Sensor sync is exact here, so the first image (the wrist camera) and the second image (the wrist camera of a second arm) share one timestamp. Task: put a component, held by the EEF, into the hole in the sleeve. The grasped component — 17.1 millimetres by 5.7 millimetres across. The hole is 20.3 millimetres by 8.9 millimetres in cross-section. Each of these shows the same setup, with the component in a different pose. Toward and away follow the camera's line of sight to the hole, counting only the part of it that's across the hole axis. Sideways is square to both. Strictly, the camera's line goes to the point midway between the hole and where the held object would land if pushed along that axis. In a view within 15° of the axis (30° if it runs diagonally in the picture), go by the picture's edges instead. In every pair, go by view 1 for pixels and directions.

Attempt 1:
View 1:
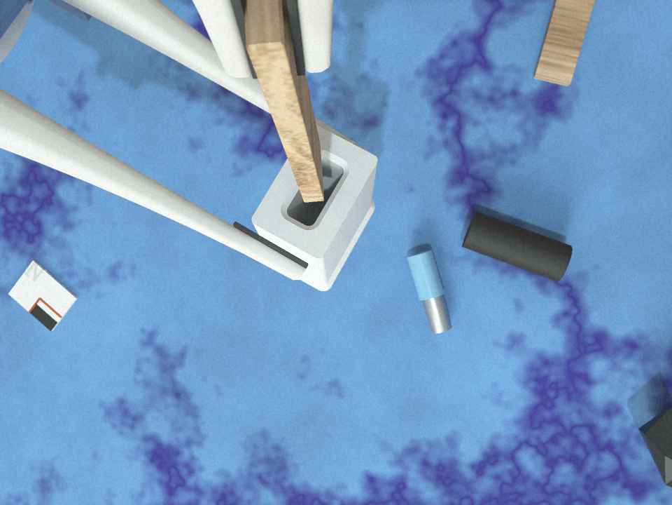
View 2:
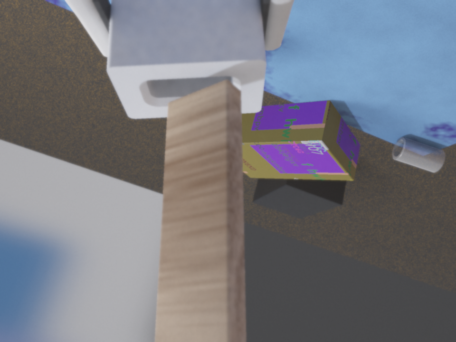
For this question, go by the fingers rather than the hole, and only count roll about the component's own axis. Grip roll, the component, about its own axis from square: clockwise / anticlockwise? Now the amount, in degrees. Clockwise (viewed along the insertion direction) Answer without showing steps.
0 deg

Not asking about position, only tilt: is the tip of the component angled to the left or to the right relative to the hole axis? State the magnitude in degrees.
3 deg right

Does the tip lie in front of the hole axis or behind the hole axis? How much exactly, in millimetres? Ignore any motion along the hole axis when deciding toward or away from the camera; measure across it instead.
4.1 mm behind

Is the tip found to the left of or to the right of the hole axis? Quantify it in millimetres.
0.2 mm left
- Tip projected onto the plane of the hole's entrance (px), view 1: (312, 176)

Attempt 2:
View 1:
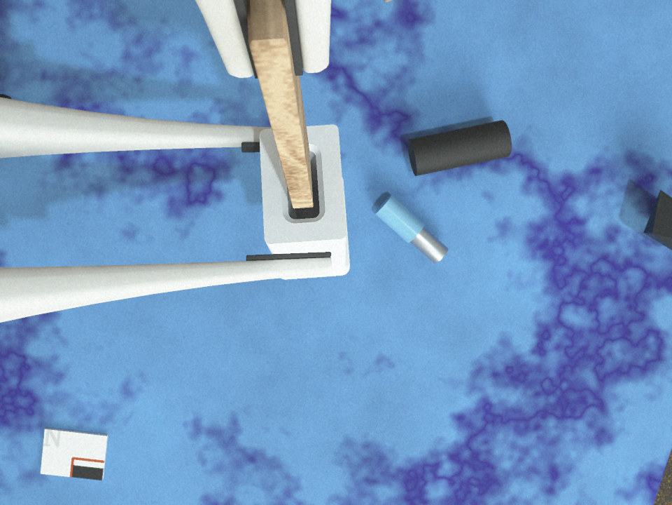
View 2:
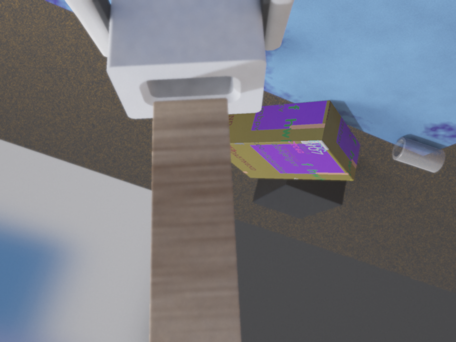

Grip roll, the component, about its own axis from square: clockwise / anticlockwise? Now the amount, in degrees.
0 deg

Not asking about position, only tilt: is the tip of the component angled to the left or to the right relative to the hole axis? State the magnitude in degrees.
0 deg

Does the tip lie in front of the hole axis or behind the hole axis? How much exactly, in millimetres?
0.0 mm

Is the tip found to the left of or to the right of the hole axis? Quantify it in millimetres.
0.0 mm
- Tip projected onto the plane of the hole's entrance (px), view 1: (302, 183)

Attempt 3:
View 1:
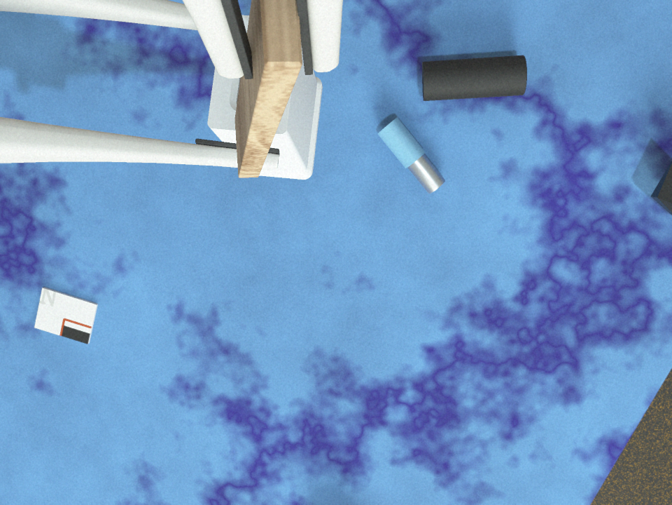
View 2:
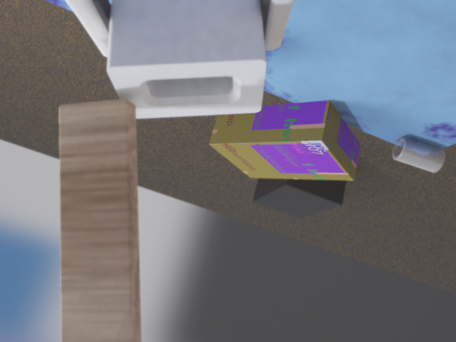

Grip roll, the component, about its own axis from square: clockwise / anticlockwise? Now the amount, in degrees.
0 deg

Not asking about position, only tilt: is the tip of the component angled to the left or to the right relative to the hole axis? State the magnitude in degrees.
16 deg left

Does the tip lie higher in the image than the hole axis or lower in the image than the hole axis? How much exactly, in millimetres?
22.4 mm lower

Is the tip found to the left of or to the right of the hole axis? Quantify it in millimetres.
1.4 mm left
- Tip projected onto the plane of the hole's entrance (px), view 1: (247, 149)

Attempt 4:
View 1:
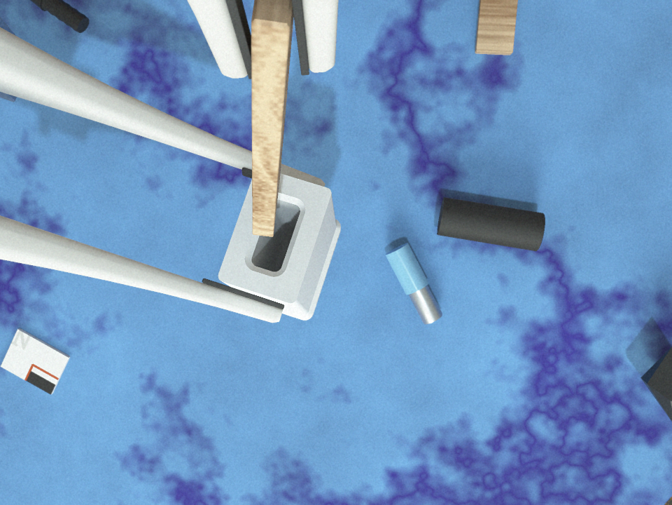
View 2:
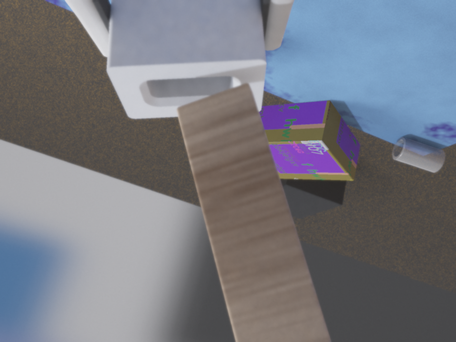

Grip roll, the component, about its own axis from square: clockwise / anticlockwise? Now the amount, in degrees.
8 deg clockwise

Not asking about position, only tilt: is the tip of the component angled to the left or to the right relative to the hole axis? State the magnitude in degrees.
9 deg left

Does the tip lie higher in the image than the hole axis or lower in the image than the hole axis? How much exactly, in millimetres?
6.5 mm higher

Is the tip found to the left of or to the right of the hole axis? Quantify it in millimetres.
2.1 mm left
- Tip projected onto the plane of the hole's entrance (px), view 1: (268, 211)

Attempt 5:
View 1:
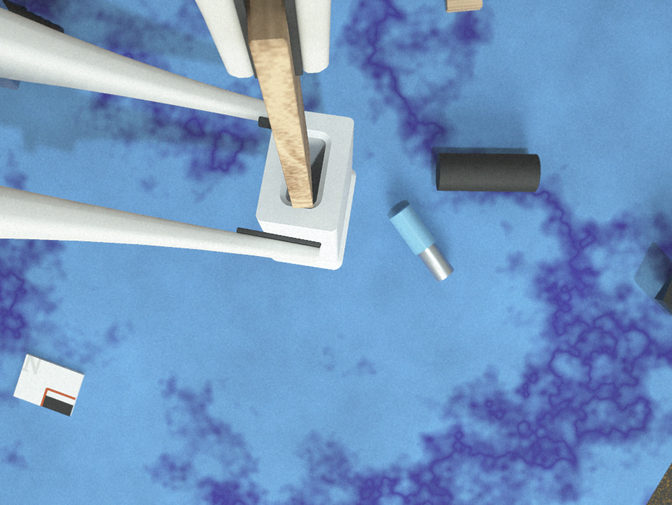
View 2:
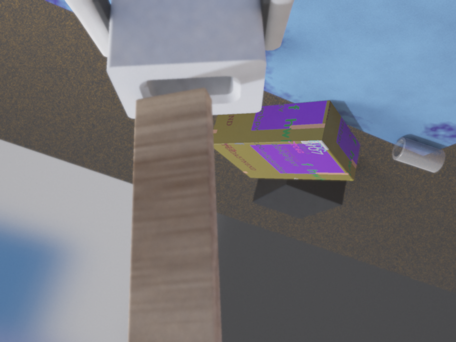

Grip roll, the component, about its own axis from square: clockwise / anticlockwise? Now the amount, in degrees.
0 deg

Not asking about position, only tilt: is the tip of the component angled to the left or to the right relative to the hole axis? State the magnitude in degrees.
0 deg

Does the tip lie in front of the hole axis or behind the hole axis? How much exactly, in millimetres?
3.6 mm in front

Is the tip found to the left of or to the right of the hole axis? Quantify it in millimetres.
1.8 mm left
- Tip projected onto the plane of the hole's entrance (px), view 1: (301, 181)

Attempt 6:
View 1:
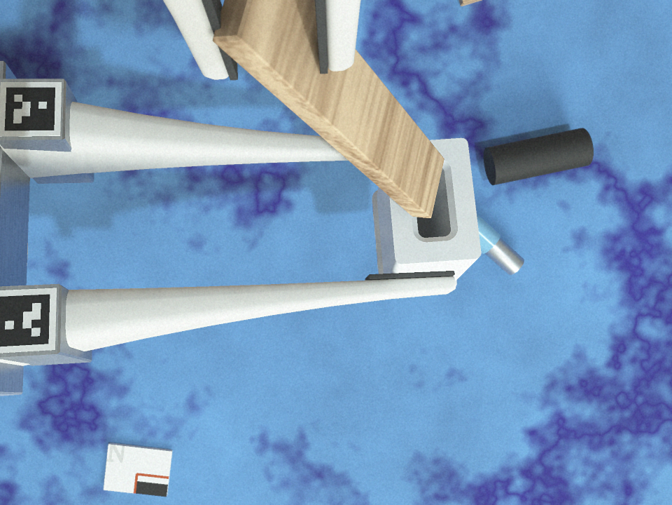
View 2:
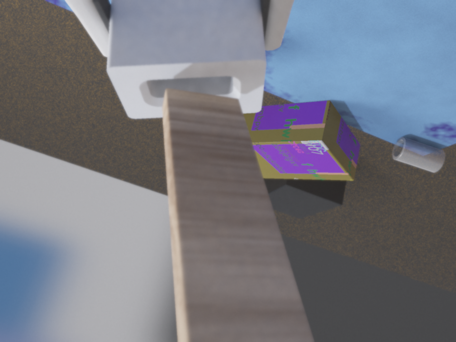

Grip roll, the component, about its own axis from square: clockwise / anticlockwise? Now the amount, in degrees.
20 deg clockwise

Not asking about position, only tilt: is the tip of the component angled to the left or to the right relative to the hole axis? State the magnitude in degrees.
26 deg right

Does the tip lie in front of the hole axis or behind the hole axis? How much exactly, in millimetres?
1.4 mm behind

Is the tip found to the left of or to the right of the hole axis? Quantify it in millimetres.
2.2 mm left
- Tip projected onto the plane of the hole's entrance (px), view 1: (426, 192)
